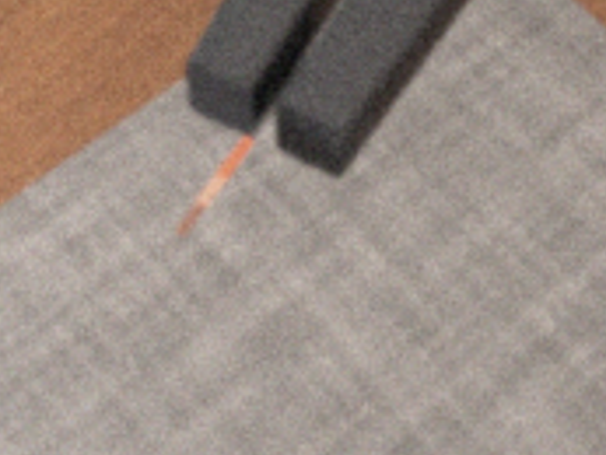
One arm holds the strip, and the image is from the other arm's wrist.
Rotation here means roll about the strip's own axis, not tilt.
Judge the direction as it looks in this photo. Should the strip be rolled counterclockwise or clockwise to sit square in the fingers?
counterclockwise
